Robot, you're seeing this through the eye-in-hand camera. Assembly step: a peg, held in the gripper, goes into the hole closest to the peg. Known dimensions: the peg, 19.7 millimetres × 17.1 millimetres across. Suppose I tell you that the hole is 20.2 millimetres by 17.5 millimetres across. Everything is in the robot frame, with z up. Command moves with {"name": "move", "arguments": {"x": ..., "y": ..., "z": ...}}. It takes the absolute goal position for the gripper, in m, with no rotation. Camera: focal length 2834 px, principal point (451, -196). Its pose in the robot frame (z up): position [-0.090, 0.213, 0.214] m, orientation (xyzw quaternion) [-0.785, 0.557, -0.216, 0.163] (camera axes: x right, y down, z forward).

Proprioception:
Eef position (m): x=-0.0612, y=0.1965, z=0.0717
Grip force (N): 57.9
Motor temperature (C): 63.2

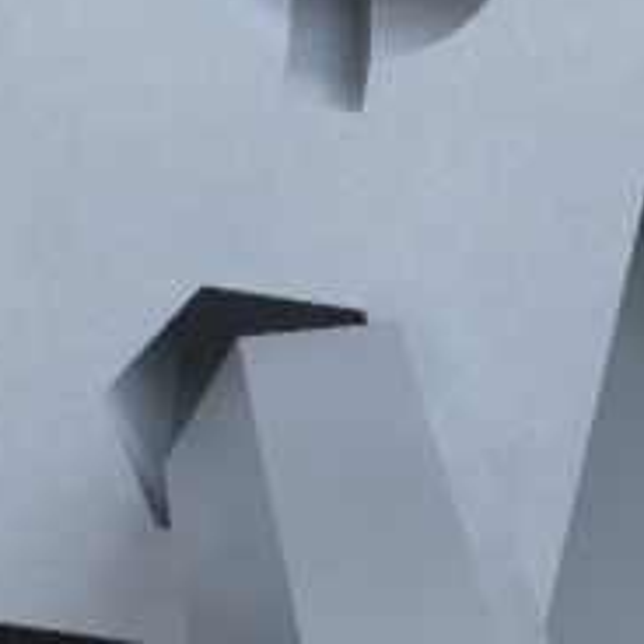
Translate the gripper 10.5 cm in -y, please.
{"name": "move", "arguments": {"x": -0.0612, "y": 0.0915, "z": 0.0717}}
